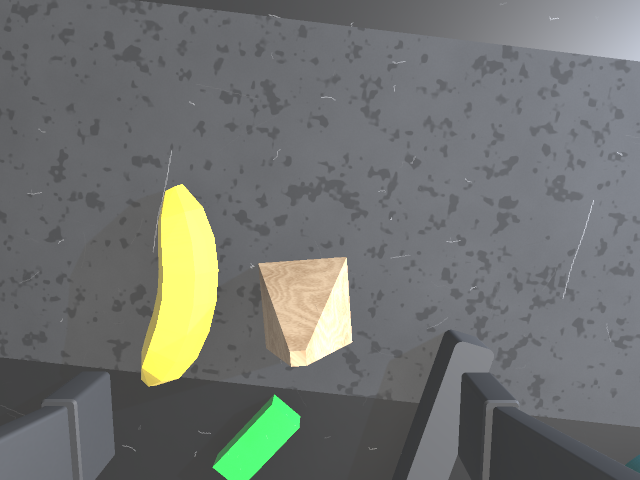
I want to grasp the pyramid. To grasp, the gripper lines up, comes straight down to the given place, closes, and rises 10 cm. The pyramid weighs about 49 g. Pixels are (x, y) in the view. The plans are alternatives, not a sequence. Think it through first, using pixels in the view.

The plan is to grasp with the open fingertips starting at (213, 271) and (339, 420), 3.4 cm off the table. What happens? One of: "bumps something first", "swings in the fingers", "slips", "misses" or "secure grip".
Way in: clear.
The fingers overlap it by 3.7 cm from their tips.
They meet a corner or a slope.
That's too steep for friction to hold.
Answer: slips

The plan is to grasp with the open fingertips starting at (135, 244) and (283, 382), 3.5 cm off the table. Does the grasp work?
Way in: clear.
The fingers overlap it by 0.8 cm from their tips.
They only catch its edge, so the first finger pushes it aside.
Answer: No.

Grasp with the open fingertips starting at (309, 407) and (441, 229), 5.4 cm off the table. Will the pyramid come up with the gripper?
Way in: clear.
The fingers overlap it by 0.7 cm from their tips.
They only catch its edge, so the first finger pushes it aside.
Answer: No

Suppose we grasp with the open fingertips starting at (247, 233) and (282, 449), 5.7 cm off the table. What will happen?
Way in: clear.
The fingers overlap it by 1.8 cm from their tips.
Width at the pads: 1.8 cm
Once gripped, the pads press on it about 15° from head-on.
Weight: about 49 g
Center of mass: (304, 314), 0.7 cm horizontally from the middle of where it's gripped
The pads can hold that.
Answer: It's held firmly, and lifts cleanly.

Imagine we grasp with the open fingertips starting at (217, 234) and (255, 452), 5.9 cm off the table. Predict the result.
Way in: clear.
Between the pads: nothing. They close 0.8 cm to the side of it.
Answer: The fingers miss it, and close on air.

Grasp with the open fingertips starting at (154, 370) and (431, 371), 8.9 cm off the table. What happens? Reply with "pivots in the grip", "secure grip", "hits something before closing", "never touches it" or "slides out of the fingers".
Way in: clear.
Between the pads: nothing. They close 1.1 cm short of it.
Answer: never touches it
